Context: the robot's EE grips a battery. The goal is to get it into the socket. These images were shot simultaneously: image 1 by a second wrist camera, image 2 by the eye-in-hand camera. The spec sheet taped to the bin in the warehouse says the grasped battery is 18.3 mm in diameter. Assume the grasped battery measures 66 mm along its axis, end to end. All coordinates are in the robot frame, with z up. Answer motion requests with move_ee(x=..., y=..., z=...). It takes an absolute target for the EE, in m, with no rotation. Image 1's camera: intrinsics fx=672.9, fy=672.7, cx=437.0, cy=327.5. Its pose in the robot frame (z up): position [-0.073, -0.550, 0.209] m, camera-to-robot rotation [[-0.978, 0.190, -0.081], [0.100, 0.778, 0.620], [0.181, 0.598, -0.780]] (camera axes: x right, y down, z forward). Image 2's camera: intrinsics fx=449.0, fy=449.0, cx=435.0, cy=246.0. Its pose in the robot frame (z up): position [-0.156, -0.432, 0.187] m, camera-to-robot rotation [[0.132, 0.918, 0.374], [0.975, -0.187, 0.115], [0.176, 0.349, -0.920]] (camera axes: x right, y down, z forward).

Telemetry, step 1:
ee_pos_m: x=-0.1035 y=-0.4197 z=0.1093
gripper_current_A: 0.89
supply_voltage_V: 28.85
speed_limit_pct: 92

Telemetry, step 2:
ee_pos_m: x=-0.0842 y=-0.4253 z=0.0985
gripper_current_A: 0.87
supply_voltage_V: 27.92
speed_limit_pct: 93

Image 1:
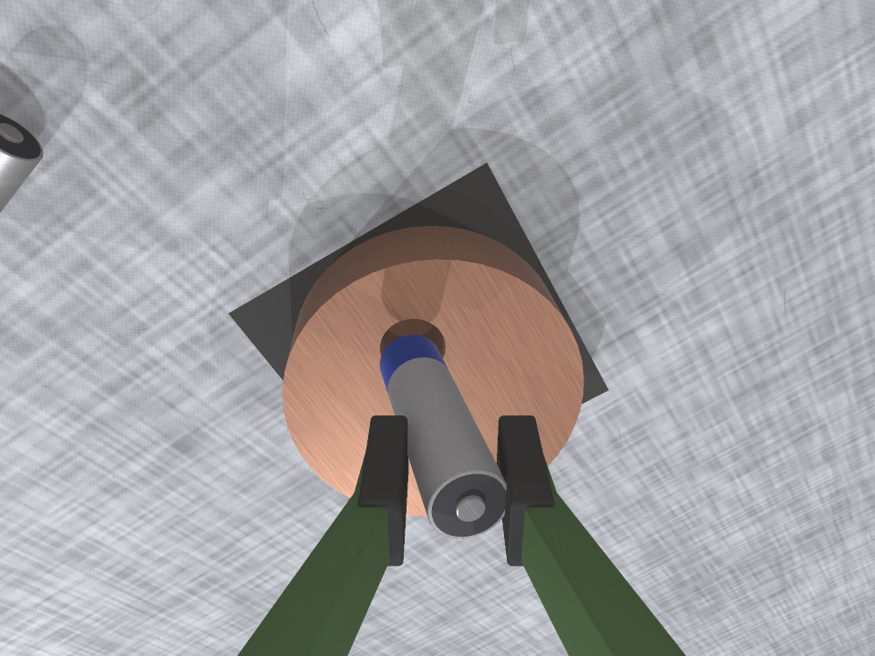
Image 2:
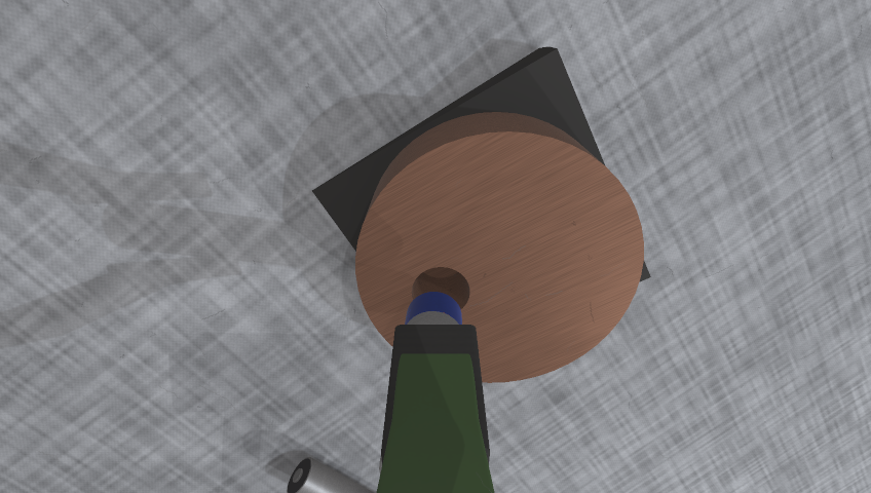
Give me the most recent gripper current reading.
0.87 A

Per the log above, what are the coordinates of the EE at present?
x=-0.0842 y=-0.4253 z=0.0985
